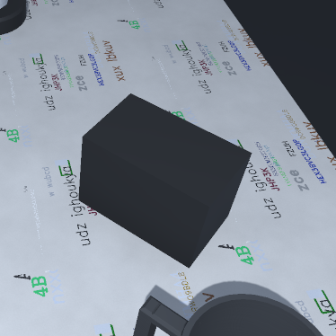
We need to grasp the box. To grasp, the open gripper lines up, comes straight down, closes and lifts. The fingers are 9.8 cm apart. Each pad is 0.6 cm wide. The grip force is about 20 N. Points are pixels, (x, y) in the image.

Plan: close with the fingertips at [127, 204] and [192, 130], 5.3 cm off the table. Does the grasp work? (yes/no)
yes
